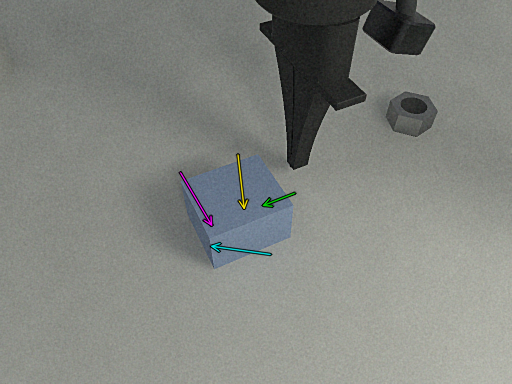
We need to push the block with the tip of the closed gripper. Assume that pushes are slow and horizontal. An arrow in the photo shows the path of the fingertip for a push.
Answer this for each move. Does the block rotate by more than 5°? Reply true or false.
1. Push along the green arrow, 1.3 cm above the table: false
